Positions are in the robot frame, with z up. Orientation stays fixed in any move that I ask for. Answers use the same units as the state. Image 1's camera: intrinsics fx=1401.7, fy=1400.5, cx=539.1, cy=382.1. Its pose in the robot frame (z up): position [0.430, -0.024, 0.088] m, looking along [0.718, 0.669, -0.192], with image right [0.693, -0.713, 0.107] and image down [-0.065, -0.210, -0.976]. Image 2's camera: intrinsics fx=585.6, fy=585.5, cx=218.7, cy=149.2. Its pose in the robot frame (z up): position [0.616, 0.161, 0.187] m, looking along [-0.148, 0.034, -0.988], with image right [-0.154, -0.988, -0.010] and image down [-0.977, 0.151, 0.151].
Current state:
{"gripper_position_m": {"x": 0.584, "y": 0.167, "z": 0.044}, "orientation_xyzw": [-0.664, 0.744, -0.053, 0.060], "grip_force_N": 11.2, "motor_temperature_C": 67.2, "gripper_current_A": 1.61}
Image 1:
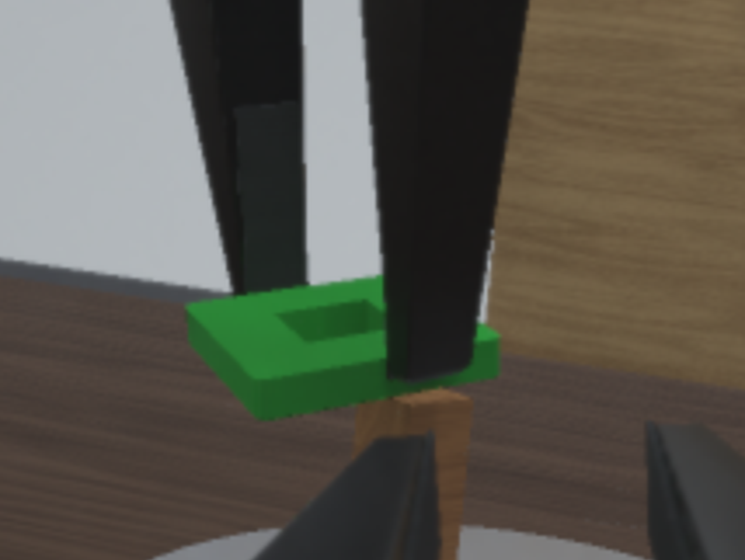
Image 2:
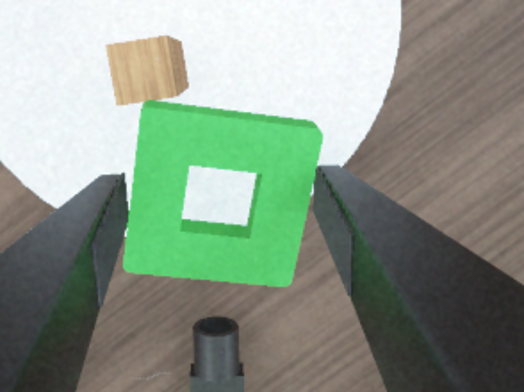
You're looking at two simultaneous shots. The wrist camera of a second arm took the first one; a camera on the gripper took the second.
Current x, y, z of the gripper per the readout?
{"x": 0.584, "y": 0.167, "z": 0.044}
